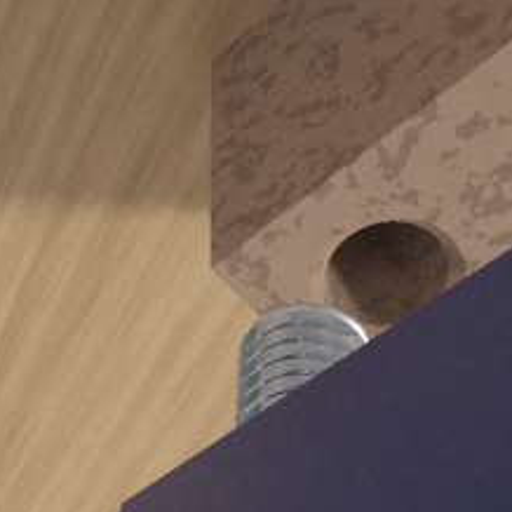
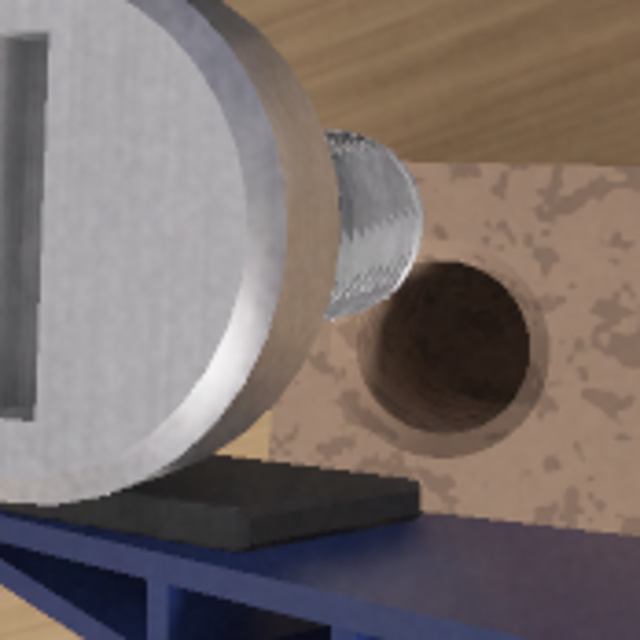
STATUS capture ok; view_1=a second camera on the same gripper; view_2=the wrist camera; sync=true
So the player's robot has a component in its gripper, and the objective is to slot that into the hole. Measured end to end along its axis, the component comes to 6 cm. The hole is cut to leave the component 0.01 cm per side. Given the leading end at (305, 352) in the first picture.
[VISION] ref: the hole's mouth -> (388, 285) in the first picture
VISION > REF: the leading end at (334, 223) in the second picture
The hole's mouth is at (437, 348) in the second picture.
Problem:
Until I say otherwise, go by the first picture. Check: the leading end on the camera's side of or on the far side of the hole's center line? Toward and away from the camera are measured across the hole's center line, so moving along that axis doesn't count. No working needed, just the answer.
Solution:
Camera's side

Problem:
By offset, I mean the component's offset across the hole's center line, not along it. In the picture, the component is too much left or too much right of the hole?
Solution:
Too much left

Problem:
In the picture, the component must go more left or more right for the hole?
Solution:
More right

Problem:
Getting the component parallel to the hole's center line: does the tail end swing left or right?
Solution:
Right

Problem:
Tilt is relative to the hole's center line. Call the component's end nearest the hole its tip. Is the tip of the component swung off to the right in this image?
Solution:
Yes.
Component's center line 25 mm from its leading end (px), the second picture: (231, 224)
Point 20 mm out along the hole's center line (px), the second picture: (394, 363)
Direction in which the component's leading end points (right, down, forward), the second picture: [0.43, 0.00, 0.90]
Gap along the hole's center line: 18.5 mm
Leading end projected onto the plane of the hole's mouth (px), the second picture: (379, 223)
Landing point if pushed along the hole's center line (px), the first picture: (299, 254)

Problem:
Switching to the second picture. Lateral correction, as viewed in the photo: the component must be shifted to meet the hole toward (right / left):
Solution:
Right

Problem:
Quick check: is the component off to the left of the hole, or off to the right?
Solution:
It's off to the left.
